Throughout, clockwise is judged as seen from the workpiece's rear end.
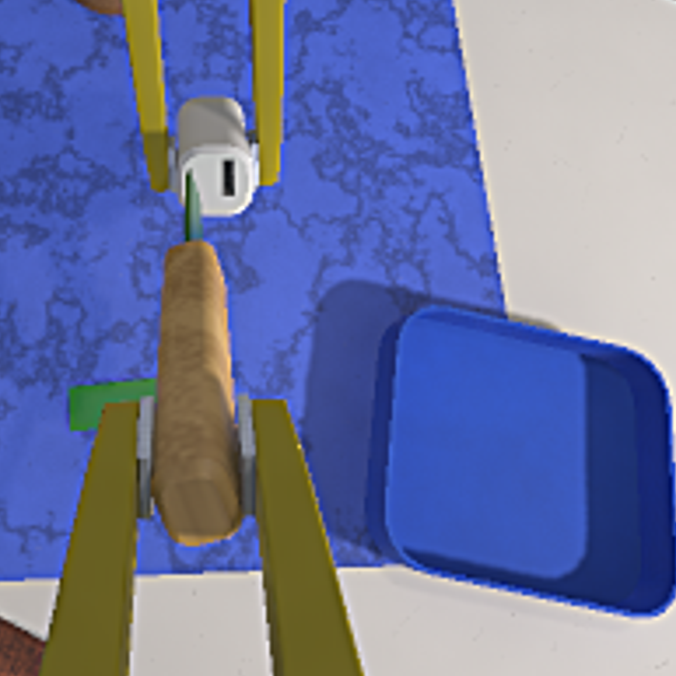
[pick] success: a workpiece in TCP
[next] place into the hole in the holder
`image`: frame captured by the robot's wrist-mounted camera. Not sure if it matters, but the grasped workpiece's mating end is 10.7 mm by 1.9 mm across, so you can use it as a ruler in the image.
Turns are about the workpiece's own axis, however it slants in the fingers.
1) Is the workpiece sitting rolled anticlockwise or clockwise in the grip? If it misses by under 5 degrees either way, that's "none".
Anticlockwise
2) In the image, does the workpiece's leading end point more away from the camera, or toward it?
Away
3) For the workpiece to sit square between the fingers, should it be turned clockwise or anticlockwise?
Clockwise
